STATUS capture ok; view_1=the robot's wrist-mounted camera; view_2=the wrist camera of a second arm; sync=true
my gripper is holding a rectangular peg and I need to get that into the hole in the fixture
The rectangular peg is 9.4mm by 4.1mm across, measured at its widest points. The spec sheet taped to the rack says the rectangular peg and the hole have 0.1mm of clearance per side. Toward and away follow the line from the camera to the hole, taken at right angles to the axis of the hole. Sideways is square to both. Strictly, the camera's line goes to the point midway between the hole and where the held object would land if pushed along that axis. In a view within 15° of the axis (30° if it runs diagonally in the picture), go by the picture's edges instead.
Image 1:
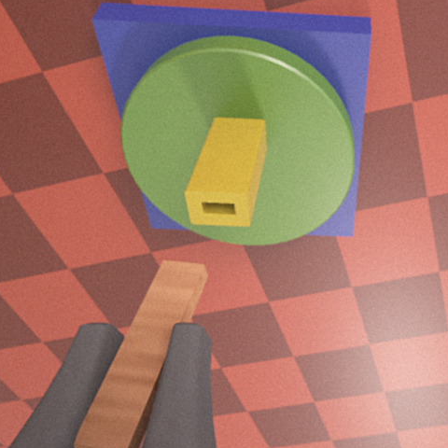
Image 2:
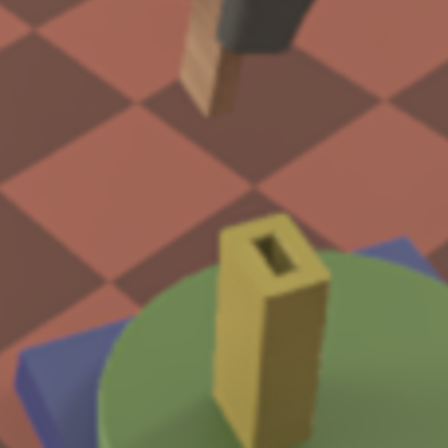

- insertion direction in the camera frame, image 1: [0.01, -0.68, 0.73]
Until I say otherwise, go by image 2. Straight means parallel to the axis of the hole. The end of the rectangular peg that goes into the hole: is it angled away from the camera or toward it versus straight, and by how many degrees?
Away from the camera, 4°
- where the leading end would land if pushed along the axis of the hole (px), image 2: (198, 269)
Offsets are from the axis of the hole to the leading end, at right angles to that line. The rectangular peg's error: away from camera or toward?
Toward the camera.
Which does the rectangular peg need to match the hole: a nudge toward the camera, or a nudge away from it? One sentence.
It needs a nudge away from the camera.
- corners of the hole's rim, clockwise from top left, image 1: (200, 202), (233, 204), (235, 215), (203, 214)
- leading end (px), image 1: (186, 266)
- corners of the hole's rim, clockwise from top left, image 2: (251, 239), (274, 233), (299, 268), (276, 275)
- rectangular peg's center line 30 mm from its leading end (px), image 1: (130, 392)
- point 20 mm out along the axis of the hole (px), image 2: (282, 165)
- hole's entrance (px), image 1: (218, 209)
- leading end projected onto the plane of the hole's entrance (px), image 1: (218, 171)
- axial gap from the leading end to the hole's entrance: 36.5 mm
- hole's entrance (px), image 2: (275, 254)
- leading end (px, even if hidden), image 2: (204, 98)
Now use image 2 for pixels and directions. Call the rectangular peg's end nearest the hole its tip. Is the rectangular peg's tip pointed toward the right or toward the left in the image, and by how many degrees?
Toward the left, 7°
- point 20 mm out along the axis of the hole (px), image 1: (203, 256)
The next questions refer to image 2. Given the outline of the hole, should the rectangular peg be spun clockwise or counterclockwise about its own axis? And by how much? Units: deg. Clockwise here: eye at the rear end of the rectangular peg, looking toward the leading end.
clockwise, 3°
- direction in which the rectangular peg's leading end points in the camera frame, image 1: [0.13, -0.72, 0.68]
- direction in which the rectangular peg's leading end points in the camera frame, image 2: [-0.14, 0.67, 0.73]
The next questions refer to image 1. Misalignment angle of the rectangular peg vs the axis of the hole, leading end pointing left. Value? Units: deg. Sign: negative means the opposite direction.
-5
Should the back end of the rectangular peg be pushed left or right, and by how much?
Right, 5°
